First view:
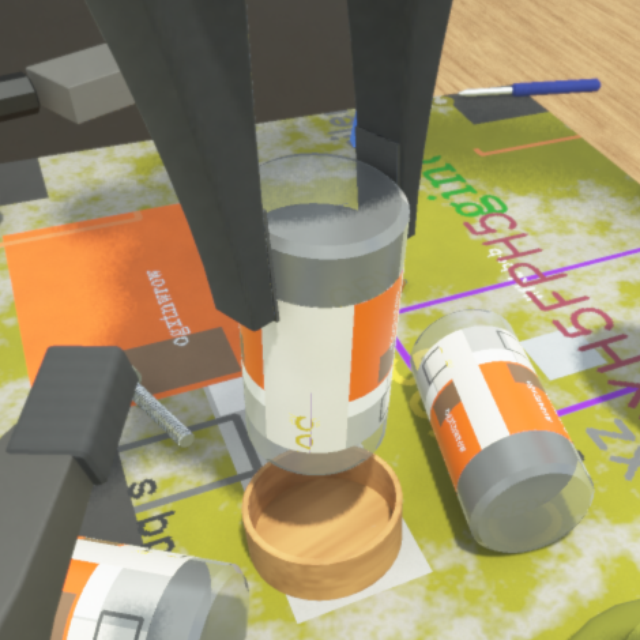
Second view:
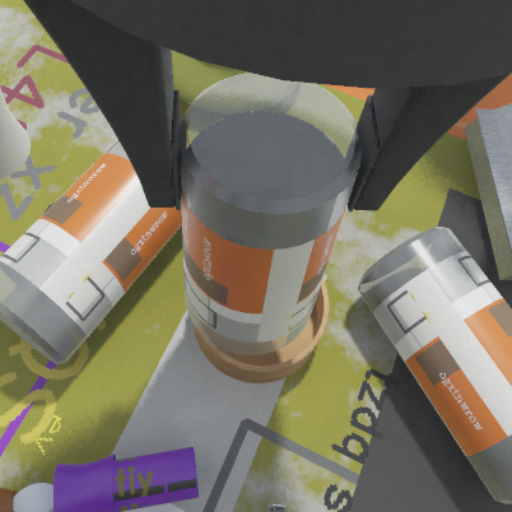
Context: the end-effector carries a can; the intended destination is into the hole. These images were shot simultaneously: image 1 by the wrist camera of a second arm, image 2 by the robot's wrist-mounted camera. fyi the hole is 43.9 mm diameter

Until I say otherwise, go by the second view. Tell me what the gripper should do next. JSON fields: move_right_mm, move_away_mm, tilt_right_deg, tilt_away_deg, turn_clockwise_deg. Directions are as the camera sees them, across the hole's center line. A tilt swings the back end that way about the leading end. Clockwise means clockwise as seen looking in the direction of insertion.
{"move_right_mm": 4.2, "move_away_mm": 7.0, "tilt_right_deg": 1, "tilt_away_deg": -7, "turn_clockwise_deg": 0}
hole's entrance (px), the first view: [323, 498]
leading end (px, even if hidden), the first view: [317, 424]
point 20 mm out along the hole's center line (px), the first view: [318, 452]
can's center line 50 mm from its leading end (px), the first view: [320, 293]
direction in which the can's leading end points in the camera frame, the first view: [-0.15, 0.69, 0.71]
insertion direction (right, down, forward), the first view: [-0.06, 0.74, 0.67]
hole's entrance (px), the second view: [261, 300]
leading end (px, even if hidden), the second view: [249, 294]
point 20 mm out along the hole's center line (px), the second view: [265, 279]
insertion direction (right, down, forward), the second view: [-0.06, 0.54, 0.84]
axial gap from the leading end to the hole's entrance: 23 mm
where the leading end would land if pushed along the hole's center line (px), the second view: [244, 317]
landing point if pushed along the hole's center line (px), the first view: [322, 478]

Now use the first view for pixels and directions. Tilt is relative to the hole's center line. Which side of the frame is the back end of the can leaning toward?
Right

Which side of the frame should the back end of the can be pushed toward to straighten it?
Left
